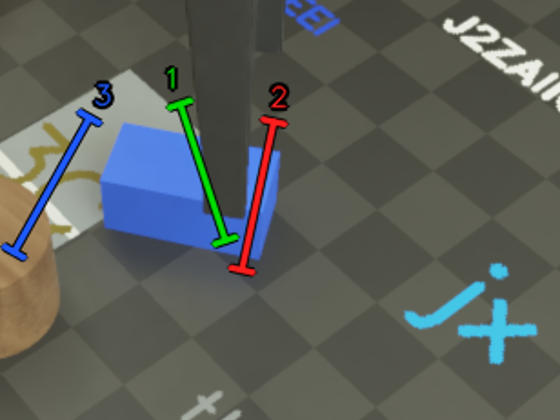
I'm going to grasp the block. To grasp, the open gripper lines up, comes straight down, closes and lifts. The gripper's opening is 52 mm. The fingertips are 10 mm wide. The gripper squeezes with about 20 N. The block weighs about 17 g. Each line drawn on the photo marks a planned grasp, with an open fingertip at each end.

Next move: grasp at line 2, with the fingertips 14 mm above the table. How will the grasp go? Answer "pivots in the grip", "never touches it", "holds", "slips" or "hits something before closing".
holds
